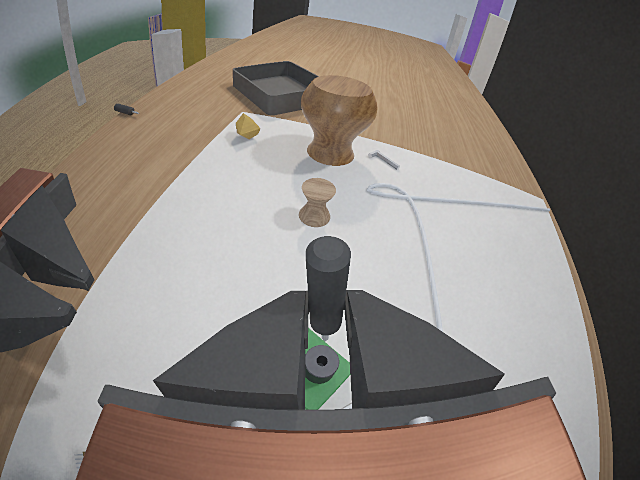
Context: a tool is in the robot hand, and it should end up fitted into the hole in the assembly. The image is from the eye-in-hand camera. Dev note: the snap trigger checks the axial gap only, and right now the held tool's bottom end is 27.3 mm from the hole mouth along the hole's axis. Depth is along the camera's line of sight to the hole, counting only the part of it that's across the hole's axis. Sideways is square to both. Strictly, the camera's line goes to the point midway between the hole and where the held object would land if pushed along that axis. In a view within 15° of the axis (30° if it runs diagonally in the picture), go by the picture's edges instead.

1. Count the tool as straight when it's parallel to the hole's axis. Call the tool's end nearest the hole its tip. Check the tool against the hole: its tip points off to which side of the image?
Right

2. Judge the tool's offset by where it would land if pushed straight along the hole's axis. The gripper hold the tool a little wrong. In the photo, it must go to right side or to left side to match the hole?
Right side

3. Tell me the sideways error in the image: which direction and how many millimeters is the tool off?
Left, 2.2 mm

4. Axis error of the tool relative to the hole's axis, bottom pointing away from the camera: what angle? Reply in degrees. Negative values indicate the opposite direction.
2.7

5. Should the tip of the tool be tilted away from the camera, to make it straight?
No

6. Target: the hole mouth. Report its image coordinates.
(322, 360)

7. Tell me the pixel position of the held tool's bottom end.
(325, 341)

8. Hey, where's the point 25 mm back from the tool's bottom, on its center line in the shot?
(326, 314)

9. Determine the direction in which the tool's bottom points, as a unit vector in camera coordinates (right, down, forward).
[0.00, 0.65, 0.76]

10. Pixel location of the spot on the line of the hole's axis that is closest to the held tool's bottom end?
(330, 341)

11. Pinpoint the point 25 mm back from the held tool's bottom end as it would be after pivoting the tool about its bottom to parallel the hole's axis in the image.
(335, 314)

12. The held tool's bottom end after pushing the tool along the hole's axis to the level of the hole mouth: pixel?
(317, 360)
